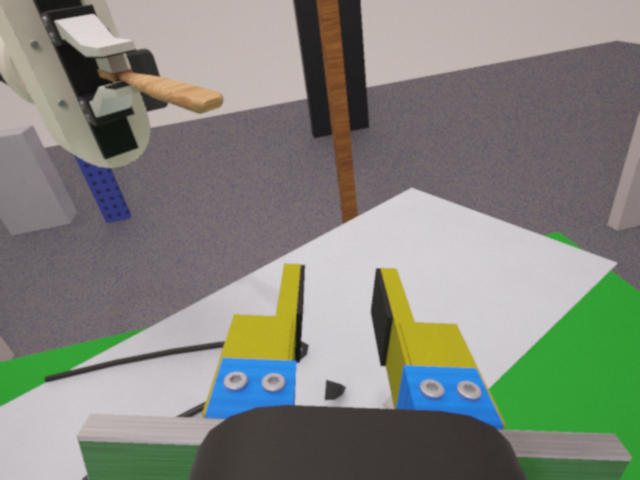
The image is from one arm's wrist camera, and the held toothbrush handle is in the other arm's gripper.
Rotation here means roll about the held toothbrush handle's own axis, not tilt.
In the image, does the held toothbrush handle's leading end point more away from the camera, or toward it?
Toward
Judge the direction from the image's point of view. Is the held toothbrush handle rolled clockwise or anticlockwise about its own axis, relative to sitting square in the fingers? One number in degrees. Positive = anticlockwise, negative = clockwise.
0.0
